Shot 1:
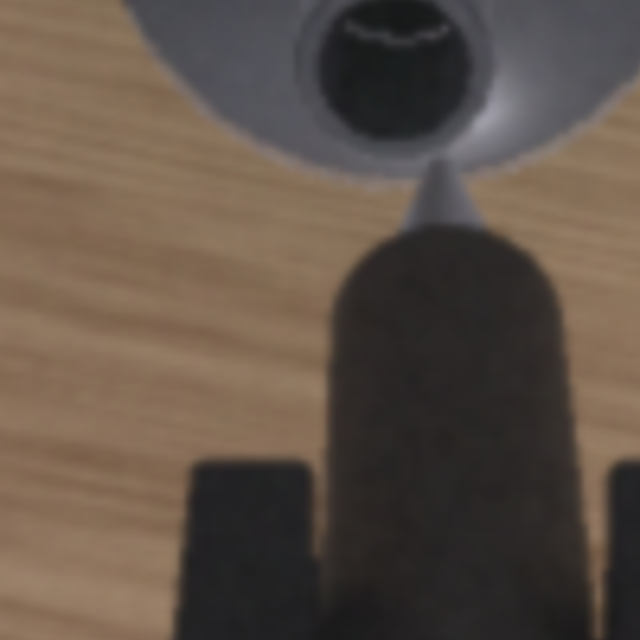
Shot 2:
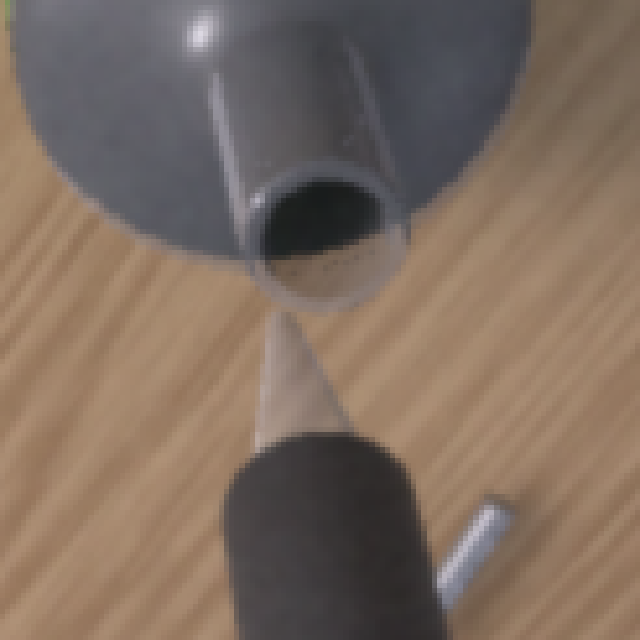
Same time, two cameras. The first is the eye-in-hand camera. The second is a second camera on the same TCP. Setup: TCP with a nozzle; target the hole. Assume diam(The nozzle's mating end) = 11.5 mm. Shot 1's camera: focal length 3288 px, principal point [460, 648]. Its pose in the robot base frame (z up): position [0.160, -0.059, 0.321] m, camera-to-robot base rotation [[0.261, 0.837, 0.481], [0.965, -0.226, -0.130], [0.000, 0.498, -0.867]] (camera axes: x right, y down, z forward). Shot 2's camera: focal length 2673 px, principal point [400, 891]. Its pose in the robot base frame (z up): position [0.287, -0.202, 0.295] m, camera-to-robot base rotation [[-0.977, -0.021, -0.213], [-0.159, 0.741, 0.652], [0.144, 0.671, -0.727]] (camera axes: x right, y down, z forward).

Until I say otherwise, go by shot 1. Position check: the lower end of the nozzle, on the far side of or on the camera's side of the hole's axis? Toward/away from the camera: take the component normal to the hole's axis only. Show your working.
Shot 1: tip at [440, 171], hole at [394, 68]
Shot 2: tip at [281, 321], hole at [326, 240]
Let g be the gap along the axis, d the offset away from shot 1's camera, and s the offset to the right in shot 1
s ≈ 3.8 mm
In shot 1 it looks 7.4 mm out along the axis: 0.34 g + 0.94 d - 0.02 s = 7.4
In shot 2 it looks 5.7 mm out along the axis: 0.49 g - 0.54 d + 0.68 s = 5.7
Solving: g = 10.8 mm, d = 4.0 mm
Final answer: far side
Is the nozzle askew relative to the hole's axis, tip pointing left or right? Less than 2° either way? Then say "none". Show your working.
Tip at [440, 171]
50 mm back along its center line: [452, 472]
If it were straight, that would be at [436, 471]
The difference has a component of 15.7 px right
At about 16.13 px/mm, that's 15.7 / 16.13 = 1.0 mm
Its rear end leans asin(1.0 / 50) = 1° that way, so its tip points left
Final answer: none
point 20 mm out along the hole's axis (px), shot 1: [389, 164]
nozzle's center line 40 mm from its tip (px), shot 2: [335, 595]
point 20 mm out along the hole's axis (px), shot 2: [355, 356]
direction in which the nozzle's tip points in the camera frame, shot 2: [-0.14, -0.68, 0.72]
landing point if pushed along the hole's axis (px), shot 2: [268, 260]
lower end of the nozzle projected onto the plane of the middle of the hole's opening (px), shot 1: [441, 120]
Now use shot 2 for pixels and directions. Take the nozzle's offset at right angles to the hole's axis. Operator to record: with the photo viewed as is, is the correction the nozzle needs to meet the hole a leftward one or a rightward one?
Rightward
